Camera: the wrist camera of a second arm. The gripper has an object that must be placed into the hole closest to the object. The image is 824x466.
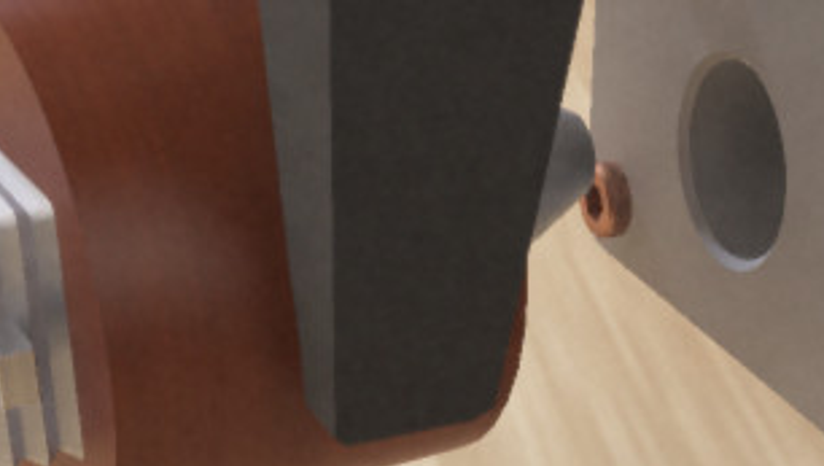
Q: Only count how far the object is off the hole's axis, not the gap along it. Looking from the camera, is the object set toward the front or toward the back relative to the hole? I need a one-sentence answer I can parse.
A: It is set toward the back.
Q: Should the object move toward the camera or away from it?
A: toward
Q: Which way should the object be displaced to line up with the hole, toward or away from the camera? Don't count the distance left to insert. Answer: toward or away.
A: toward
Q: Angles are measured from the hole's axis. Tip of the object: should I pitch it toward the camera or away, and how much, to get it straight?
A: Toward, 4°
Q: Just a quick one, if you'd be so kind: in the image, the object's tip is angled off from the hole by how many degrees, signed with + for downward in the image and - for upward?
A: -2°
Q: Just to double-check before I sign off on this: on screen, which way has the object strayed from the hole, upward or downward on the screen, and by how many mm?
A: Upward, 2.4 mm
